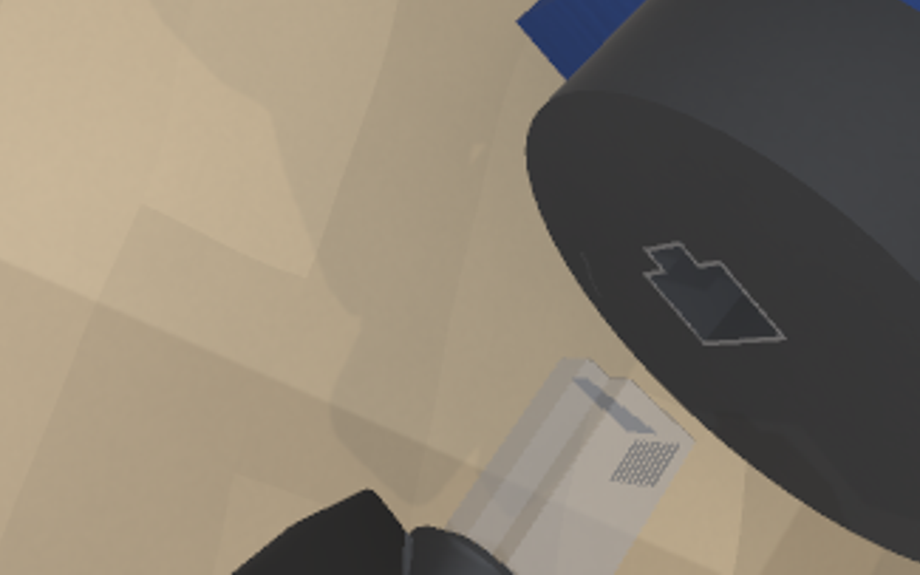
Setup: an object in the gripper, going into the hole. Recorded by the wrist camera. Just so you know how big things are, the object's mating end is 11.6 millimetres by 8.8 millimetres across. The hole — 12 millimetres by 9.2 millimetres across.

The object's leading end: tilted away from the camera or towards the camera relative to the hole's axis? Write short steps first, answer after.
If it were straight, the object would be seen about 72° from end-on
It's seen about 75° from end-on
Its rear end leans 75 - 72 = 3° away from the camera, so its leading end points towards the camera
=> Towards

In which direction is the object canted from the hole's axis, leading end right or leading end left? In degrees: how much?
Left, 6 deg
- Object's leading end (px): [629, 406]
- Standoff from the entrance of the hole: 10.3 mm
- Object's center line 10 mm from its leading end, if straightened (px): [541, 515]
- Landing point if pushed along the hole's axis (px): [711, 304]
